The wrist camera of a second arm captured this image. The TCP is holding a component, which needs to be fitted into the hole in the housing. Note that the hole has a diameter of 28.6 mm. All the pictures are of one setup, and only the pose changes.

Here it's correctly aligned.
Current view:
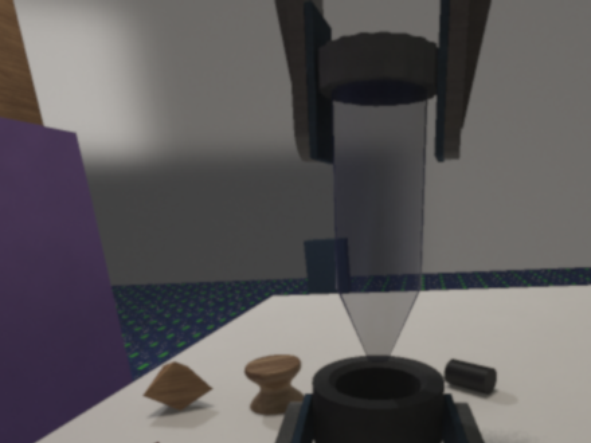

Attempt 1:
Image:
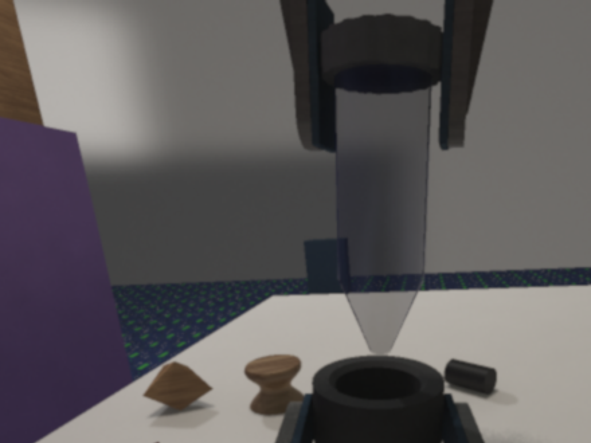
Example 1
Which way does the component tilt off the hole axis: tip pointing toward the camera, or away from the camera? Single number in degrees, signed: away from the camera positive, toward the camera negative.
0.0
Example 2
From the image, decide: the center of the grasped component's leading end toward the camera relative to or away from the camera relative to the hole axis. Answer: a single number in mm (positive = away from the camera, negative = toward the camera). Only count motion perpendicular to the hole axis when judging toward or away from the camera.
-1
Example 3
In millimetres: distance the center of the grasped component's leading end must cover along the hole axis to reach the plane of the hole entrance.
10 mm

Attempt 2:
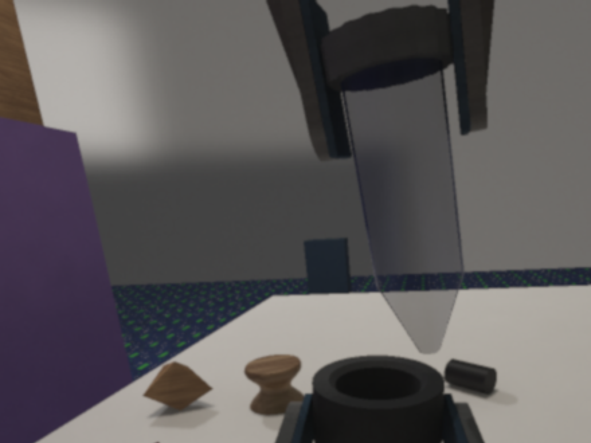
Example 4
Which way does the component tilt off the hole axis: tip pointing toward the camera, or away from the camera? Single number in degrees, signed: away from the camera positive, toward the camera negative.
+3.9
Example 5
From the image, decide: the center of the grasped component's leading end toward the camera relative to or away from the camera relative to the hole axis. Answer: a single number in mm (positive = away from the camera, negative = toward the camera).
-1
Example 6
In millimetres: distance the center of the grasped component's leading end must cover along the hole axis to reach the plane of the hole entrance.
11 mm

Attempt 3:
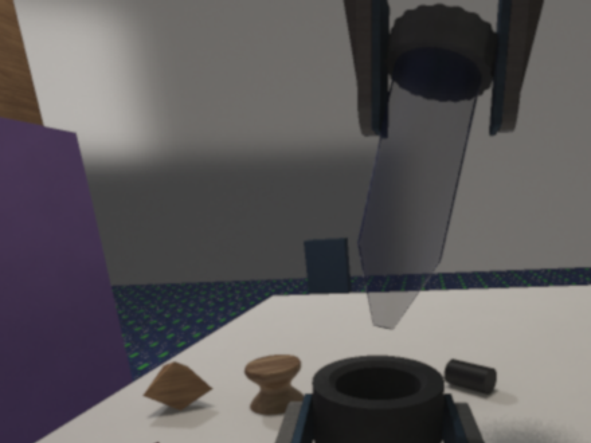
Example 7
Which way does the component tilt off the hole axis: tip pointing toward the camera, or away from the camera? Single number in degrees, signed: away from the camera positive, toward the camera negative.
-12.8
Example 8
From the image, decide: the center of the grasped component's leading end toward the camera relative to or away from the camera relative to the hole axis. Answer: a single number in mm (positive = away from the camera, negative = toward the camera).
-3
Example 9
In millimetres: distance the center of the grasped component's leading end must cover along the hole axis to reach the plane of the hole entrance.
18 mm

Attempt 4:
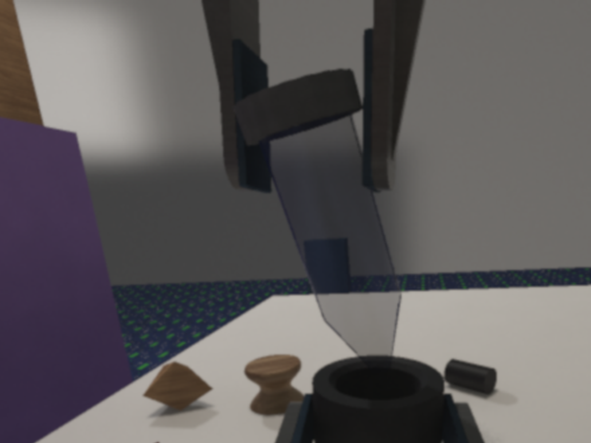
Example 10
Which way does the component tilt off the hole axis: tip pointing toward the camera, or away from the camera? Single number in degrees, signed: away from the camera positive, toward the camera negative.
+7.8
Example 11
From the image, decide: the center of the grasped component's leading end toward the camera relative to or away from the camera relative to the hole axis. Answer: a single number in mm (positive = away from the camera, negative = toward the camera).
+6
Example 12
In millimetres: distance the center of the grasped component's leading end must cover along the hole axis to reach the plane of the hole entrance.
1 mm

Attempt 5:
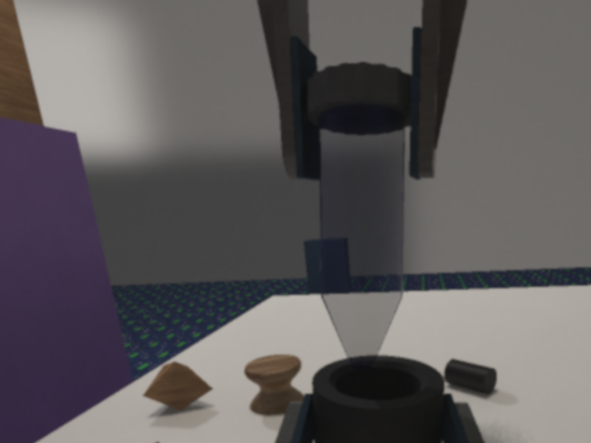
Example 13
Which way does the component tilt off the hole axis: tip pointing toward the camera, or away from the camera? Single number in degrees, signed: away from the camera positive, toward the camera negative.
-7.7
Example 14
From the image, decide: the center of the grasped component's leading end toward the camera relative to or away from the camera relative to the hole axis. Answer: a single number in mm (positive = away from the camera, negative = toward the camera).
+2
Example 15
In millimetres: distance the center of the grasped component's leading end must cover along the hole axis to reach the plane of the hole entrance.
3 mm

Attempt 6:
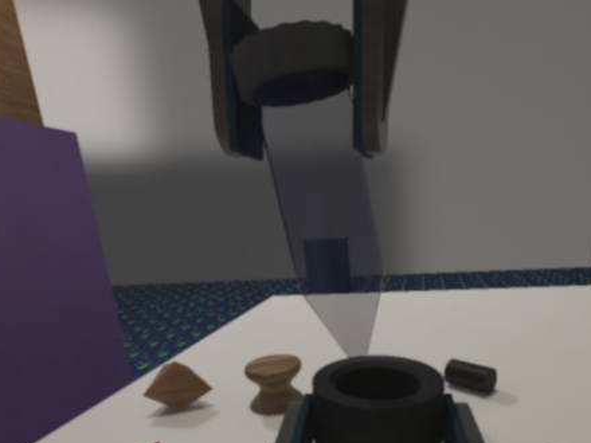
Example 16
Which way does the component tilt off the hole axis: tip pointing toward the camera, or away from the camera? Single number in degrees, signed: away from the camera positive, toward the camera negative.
-1.5
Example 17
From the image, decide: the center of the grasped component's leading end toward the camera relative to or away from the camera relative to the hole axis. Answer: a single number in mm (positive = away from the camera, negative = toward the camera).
-3
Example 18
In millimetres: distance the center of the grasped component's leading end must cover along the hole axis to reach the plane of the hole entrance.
9 mm

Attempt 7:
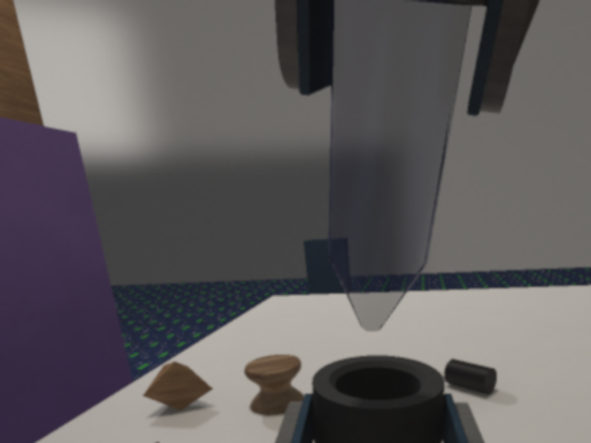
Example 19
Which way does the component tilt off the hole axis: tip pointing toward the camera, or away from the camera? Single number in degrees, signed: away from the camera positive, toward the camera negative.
+20.9
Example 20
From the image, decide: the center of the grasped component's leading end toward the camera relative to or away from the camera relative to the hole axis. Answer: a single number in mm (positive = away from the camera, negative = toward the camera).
-7
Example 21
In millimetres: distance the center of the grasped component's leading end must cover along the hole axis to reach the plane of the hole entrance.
20 mm
